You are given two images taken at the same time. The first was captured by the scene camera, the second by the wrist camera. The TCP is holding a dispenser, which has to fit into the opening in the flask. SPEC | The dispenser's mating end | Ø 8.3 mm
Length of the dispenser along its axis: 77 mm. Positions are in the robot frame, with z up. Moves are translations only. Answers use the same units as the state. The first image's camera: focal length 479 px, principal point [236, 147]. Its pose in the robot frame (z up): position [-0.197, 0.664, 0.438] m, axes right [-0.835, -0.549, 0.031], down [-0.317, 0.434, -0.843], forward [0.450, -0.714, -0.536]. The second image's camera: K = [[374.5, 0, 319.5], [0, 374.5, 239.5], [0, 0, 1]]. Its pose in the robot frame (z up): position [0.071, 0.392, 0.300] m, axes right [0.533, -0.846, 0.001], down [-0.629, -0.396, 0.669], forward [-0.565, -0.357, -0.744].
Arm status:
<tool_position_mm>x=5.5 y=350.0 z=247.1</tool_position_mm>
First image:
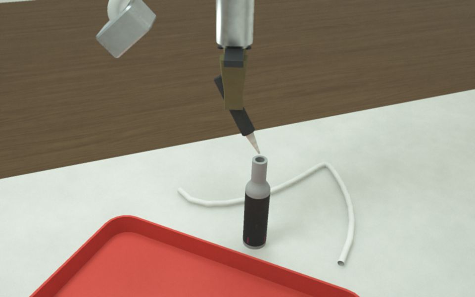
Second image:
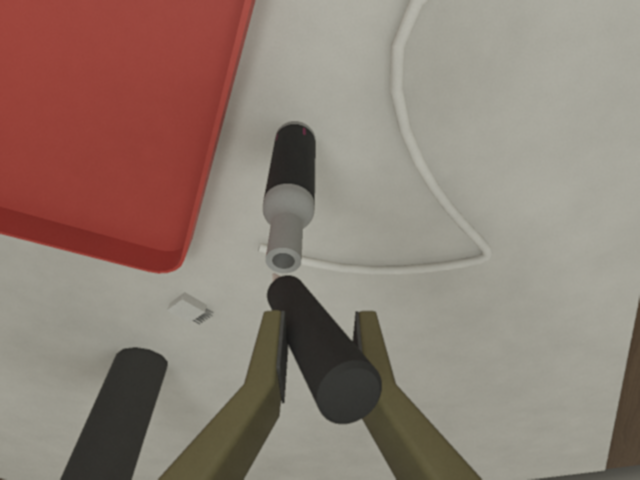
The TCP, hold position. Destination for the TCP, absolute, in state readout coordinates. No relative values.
x=5.5 y=350.0 z=247.1
